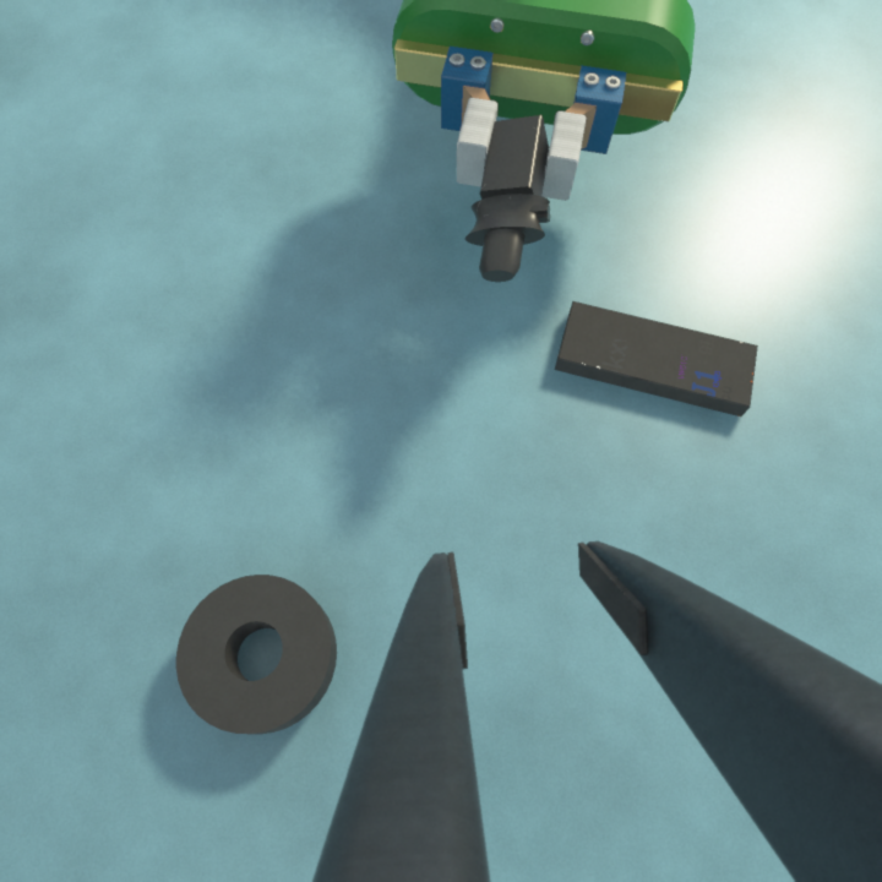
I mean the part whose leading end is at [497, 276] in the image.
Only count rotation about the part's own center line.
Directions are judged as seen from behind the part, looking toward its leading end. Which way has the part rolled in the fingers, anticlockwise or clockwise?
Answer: clockwise

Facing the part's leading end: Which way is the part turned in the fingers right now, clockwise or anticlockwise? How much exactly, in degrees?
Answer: anticlockwise, 18°

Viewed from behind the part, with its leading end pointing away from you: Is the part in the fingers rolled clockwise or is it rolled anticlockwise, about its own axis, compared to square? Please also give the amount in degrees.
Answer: clockwise, 18°
